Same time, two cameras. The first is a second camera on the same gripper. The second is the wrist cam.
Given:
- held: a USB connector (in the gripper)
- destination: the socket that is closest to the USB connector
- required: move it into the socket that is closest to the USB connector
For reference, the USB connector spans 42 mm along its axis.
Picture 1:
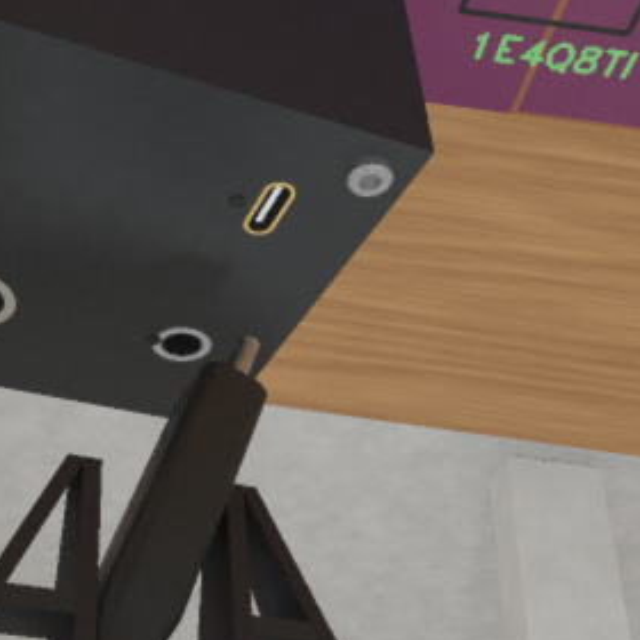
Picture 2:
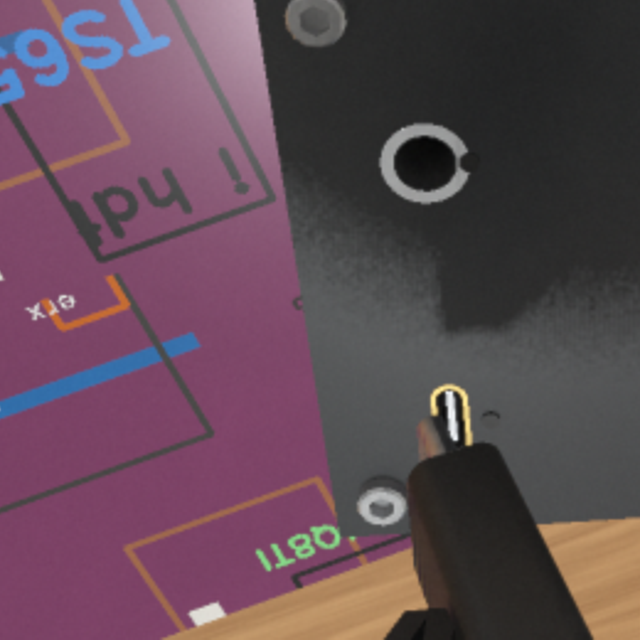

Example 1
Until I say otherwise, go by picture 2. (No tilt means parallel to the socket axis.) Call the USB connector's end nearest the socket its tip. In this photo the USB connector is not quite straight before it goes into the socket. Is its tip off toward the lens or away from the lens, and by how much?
Away from the lens, 4°
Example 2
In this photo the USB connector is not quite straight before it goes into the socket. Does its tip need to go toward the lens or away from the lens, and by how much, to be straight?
Toward the lens, 4°
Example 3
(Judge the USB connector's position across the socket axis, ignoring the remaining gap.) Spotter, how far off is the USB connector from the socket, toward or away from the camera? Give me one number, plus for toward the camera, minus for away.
+9.9 mm
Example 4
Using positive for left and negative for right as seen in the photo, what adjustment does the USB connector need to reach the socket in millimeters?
-1.6 mm
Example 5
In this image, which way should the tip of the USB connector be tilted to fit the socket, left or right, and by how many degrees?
Right, 20 degrees
